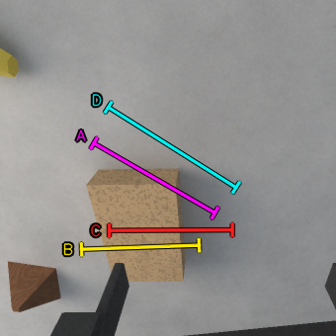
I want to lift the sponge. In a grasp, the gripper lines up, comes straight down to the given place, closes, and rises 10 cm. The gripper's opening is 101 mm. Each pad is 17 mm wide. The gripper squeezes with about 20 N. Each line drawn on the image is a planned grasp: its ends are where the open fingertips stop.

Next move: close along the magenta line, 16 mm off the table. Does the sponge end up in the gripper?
No.
